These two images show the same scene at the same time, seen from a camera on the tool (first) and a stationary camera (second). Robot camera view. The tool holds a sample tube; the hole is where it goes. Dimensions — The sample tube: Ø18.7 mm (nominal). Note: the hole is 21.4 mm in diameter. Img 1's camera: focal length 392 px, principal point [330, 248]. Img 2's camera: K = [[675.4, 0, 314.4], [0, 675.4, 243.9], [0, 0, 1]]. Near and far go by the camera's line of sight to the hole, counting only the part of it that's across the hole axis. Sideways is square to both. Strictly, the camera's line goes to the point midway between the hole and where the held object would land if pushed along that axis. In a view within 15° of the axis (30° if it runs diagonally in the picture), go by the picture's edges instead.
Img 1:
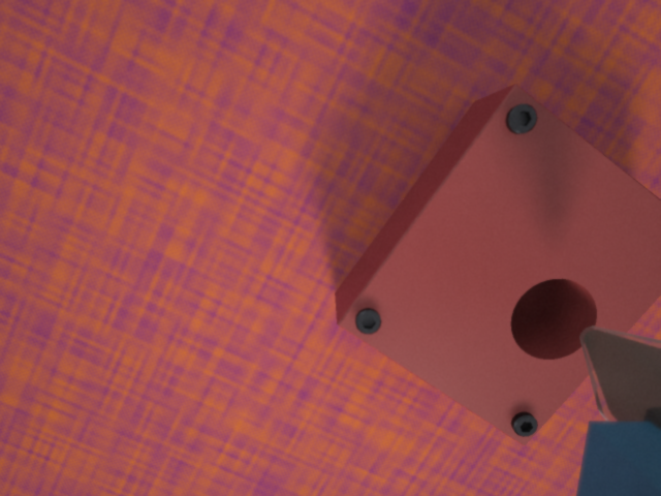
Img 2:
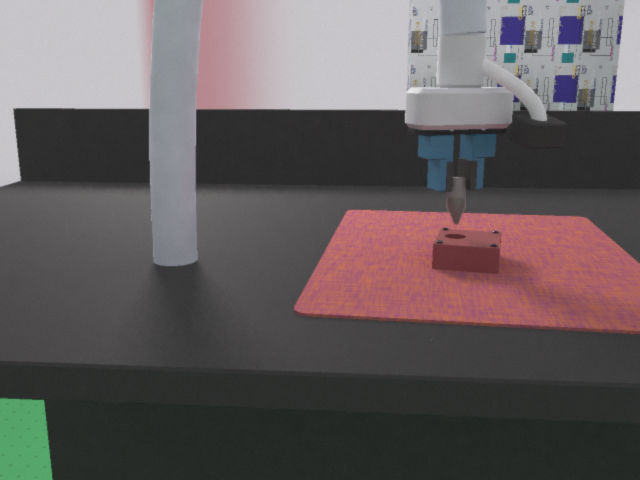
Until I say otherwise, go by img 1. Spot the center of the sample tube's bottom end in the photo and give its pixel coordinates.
[590, 335]

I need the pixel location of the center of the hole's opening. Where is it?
[553, 320]

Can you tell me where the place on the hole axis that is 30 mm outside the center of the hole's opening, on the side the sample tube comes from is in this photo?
[652, 386]

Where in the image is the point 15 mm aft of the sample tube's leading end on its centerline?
[642, 381]

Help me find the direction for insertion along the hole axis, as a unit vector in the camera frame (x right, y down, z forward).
[-0.01, -0.21, 0.98]

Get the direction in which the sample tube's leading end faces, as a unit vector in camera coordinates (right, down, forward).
[0.00, -0.34, 0.94]

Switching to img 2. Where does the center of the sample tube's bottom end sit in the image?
[456, 224]

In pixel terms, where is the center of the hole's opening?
[455, 236]

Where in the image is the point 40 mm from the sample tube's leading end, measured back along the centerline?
[455, 183]

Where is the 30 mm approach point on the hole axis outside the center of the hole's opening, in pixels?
[457, 206]

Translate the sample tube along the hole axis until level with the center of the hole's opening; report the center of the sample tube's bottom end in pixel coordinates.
[455, 236]

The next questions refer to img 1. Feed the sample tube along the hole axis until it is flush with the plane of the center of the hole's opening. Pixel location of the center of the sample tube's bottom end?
[557, 314]

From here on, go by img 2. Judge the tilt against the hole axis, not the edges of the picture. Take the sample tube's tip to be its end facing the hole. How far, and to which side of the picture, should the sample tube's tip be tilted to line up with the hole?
3° to the left

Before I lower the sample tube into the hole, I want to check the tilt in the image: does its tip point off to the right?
Yes

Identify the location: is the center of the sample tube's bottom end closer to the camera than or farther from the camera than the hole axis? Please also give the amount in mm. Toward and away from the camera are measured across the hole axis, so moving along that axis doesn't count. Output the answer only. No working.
closer, 1.7 mm

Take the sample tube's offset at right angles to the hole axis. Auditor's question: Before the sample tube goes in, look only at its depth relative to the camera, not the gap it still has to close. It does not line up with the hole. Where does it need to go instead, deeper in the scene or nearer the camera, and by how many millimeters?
Deeper in the scene, 1.7 mm

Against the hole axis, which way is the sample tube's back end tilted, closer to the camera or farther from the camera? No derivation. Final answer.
farther

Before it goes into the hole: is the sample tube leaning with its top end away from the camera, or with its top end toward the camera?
away

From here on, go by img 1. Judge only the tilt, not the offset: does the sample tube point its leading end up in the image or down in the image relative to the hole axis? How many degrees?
up, 7°

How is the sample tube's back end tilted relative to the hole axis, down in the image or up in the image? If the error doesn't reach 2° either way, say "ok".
down
